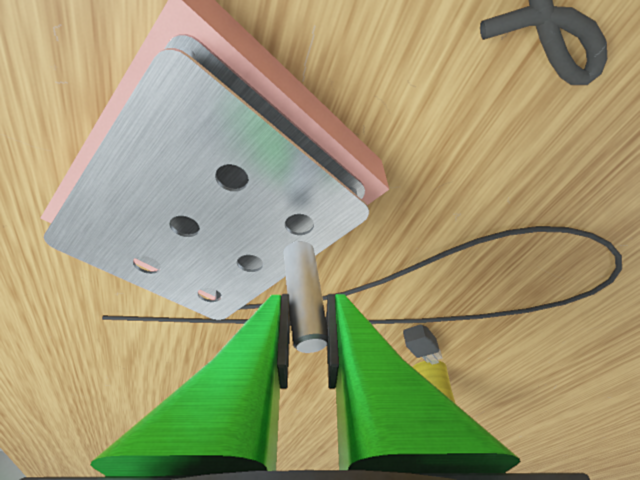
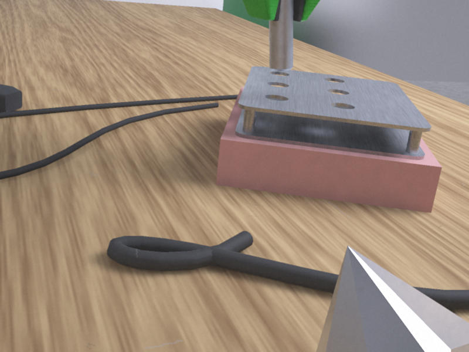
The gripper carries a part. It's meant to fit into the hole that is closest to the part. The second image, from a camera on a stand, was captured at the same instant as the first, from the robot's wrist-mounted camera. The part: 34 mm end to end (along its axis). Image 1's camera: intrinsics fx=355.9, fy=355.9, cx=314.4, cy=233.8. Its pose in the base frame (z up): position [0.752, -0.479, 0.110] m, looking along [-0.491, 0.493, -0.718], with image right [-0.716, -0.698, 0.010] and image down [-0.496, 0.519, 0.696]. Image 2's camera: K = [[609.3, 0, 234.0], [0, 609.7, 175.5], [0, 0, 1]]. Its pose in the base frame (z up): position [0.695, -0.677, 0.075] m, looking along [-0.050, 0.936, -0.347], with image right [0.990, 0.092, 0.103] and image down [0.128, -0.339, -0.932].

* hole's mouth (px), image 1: (299, 224)
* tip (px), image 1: (298, 249)
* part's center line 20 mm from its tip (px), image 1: (305, 301)
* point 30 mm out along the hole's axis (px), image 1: (297, 293)
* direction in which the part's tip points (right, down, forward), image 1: [-0.13, -0.73, 0.67]
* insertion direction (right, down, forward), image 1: [-0.01, -0.70, 0.72]
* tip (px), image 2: (281, 69)
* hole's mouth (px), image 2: (276, 97)
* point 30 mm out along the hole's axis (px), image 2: (285, 28)
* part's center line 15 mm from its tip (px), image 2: (281, 33)
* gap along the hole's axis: 13 mm
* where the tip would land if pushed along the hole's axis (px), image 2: (277, 98)
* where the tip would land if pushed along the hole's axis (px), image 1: (299, 223)

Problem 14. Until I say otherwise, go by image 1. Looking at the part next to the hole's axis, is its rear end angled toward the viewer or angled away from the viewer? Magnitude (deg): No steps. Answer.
3.3° away

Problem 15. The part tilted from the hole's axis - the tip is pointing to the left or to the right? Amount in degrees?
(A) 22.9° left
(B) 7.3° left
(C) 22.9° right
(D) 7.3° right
B

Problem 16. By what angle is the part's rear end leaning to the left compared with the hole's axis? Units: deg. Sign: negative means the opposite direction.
-7.3

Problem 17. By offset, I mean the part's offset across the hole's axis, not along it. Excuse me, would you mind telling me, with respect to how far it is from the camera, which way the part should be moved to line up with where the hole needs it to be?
Farther from the camera

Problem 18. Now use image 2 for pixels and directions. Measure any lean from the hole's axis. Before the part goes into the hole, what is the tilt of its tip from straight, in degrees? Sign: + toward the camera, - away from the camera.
-2.4°
